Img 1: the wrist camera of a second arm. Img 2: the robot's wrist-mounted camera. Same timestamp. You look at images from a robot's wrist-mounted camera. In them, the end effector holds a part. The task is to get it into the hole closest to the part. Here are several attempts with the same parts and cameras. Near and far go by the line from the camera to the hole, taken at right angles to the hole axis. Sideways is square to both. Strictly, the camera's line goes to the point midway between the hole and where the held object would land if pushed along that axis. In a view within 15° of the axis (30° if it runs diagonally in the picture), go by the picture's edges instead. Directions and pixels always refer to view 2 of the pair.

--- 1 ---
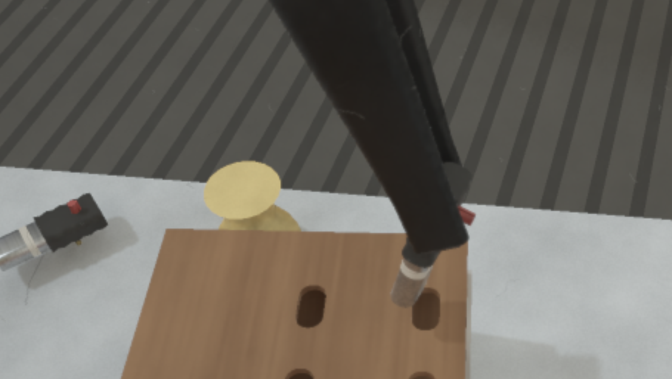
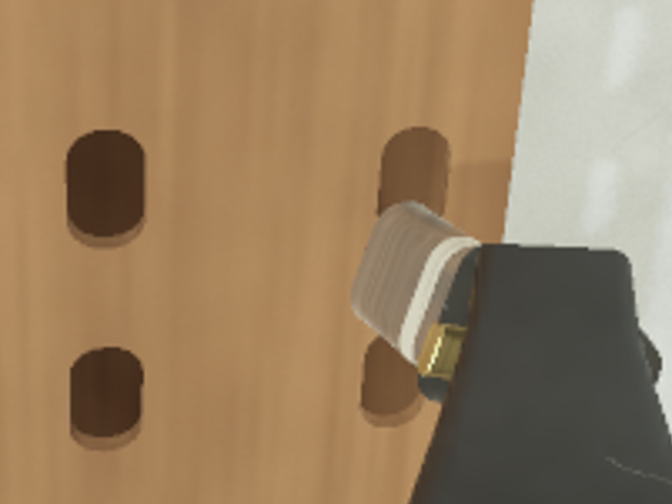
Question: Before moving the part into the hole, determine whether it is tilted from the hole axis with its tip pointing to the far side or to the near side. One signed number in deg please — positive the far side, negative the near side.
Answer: 3

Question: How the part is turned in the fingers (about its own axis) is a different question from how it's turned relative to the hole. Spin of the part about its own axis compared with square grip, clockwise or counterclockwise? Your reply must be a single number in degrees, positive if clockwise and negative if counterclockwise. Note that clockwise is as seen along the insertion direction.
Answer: 21

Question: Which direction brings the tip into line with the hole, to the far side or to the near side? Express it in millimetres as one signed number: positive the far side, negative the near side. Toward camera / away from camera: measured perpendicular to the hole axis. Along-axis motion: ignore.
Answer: -1
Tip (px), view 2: (390, 260)
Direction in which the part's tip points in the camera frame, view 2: [-0.60, -0.26, 0.76]

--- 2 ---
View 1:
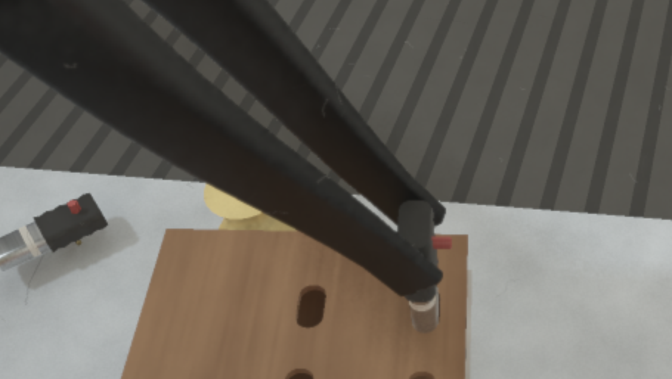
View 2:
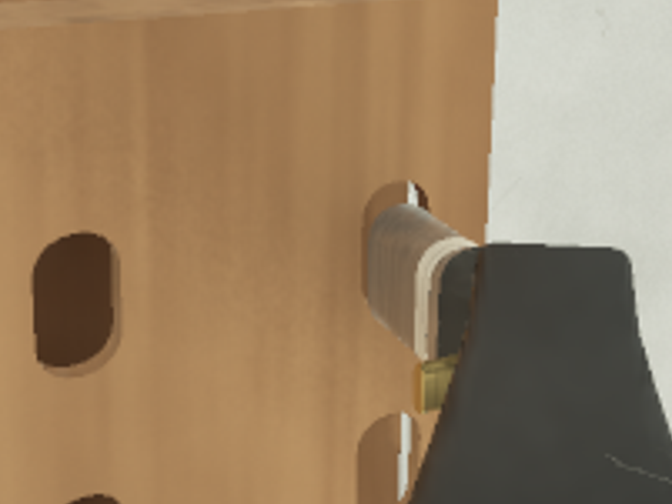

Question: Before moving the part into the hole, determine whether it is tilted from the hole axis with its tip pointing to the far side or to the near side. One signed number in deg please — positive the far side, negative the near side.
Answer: 2

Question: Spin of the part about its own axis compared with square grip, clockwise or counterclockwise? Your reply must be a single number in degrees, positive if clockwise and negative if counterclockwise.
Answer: 0

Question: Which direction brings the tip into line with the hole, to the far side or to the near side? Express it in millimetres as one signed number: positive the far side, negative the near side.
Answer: -1
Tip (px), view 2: (396, 262)
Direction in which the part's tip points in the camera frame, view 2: [-0.57, -0.25, 0.78]
